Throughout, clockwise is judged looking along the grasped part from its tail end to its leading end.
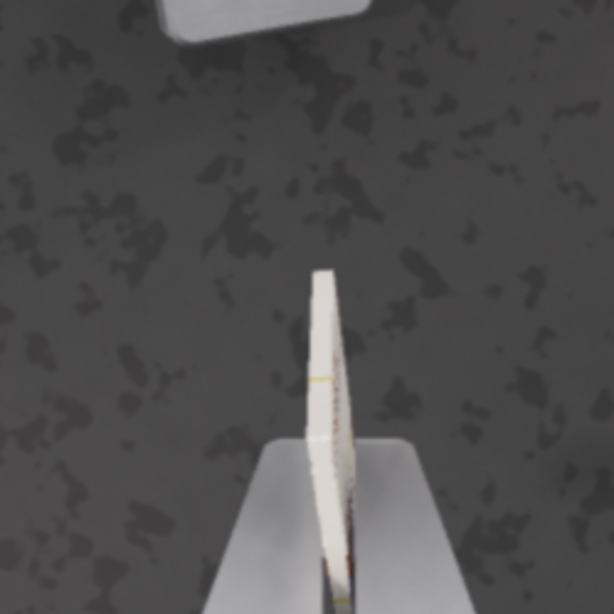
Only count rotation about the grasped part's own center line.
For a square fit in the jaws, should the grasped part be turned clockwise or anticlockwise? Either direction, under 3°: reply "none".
Clockwise
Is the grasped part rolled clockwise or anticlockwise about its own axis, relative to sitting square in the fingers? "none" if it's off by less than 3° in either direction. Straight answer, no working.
Anticlockwise
